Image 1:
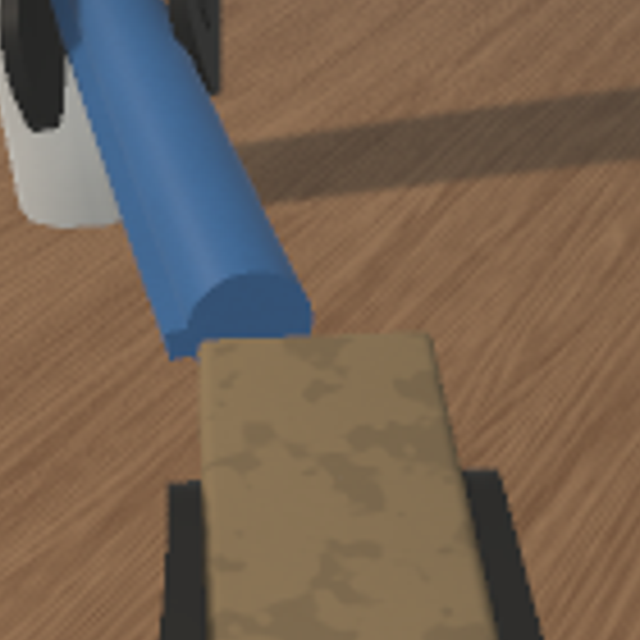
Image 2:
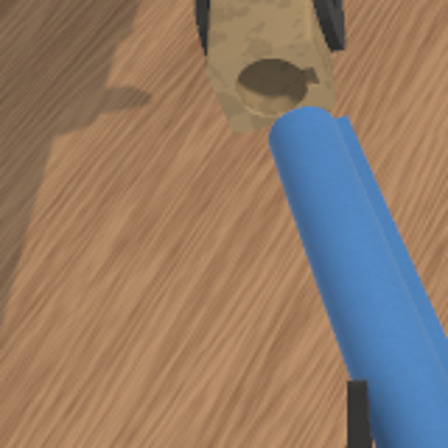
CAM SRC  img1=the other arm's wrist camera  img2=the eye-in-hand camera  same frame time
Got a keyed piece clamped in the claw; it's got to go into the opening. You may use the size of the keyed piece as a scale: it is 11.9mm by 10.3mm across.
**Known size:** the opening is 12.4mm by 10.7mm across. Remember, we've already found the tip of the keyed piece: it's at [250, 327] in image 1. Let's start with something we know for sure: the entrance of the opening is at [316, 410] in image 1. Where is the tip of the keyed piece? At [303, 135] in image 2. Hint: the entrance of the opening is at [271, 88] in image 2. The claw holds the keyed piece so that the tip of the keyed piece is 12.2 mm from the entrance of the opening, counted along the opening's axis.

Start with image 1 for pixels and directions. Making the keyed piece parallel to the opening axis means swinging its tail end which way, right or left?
right

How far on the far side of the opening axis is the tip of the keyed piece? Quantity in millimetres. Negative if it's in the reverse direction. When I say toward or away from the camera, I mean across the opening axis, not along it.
0.4

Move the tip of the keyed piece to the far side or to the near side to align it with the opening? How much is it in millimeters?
near side, 0.4 mm

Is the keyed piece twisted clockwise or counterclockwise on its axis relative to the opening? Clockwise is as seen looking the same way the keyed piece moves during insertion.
clockwise

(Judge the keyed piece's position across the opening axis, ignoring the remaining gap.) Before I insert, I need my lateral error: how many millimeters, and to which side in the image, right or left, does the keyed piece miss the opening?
4.4 mm, left
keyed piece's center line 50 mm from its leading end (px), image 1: [141, 69]
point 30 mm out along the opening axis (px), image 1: [292, 204]
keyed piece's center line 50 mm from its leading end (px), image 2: [409, 405]
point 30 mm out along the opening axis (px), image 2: [275, 227]
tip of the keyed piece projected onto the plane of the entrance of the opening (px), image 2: [300, 83]
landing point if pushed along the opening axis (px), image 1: [256, 420]

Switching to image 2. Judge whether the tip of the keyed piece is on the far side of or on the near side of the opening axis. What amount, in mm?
near side, 0.6 mm
